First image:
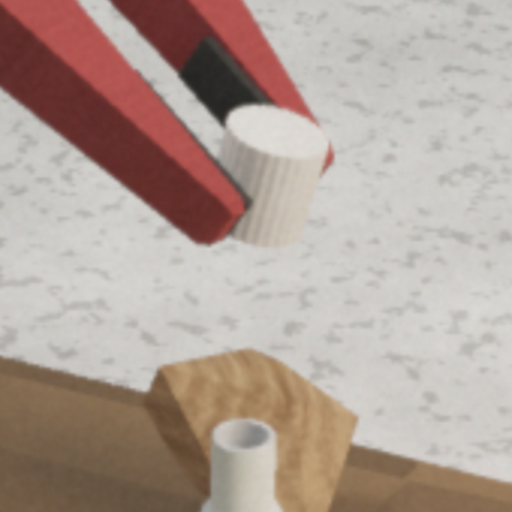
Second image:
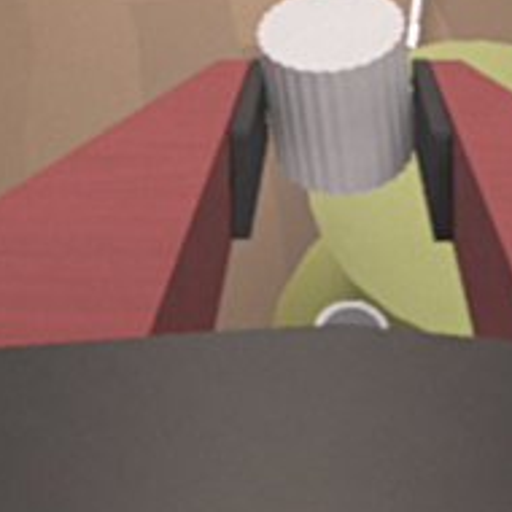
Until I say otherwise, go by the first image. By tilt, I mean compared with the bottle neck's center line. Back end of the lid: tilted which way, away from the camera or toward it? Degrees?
Toward the camera, 3°
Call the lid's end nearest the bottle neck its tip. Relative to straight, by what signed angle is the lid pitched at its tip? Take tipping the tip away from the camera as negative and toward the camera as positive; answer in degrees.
-3°
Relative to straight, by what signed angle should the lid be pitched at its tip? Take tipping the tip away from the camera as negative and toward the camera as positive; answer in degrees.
+3°
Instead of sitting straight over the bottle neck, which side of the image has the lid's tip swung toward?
Left
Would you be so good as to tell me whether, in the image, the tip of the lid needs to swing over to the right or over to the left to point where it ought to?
It needs to swing 12° over to the right.
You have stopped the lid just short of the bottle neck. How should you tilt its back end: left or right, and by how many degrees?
Left, 12°
